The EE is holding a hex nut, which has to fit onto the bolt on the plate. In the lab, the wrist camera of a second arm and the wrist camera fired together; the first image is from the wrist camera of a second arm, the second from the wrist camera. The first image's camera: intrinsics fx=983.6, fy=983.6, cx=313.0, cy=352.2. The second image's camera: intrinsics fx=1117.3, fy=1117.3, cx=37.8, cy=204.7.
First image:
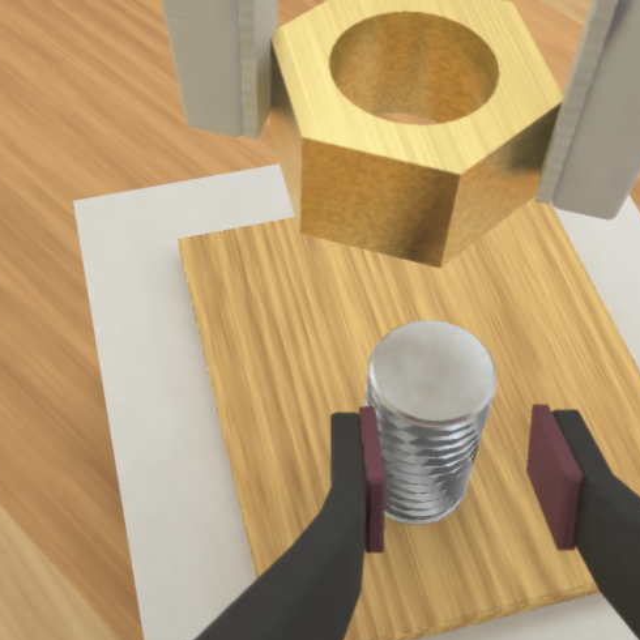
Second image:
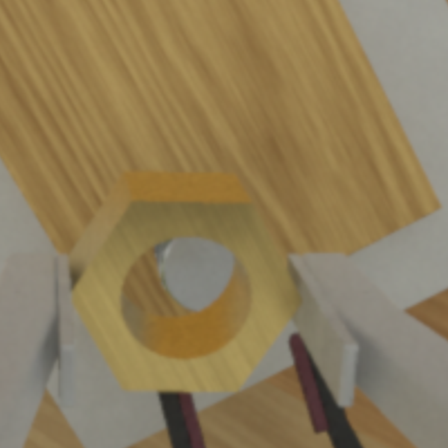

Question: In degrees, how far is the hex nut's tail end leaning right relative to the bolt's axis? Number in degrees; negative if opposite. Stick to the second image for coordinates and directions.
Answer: 1.3

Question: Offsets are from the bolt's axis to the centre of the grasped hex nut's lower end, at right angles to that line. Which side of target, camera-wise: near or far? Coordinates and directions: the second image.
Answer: Near.

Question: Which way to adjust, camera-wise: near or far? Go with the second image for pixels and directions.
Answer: Far.

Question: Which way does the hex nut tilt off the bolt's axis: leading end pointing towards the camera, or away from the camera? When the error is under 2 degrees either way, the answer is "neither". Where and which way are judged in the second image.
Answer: neither

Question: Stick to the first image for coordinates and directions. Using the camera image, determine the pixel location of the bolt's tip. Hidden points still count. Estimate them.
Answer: (433, 368)

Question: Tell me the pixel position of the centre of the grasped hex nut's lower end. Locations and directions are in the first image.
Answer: (399, 165)

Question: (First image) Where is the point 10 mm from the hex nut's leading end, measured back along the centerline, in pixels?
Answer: (407, 109)

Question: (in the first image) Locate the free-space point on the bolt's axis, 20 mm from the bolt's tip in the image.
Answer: (448, 286)

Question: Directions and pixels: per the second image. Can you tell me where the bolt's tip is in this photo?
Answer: (209, 269)

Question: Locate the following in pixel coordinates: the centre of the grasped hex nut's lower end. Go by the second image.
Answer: (173, 261)

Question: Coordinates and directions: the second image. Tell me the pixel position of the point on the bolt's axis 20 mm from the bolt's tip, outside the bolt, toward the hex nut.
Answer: (223, 308)

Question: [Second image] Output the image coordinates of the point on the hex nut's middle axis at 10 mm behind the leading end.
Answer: (180, 282)

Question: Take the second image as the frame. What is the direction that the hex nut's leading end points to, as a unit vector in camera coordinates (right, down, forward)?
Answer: [0.00, -0.30, 0.95]

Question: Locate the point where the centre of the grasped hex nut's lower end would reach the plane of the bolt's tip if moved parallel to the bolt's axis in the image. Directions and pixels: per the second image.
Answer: (160, 211)

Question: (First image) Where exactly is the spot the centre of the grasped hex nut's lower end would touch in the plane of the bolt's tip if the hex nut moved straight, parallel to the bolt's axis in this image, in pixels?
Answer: (386, 293)

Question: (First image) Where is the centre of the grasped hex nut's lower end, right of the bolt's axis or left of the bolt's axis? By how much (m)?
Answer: 0.0089 m left

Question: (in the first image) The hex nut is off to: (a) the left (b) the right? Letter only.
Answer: a
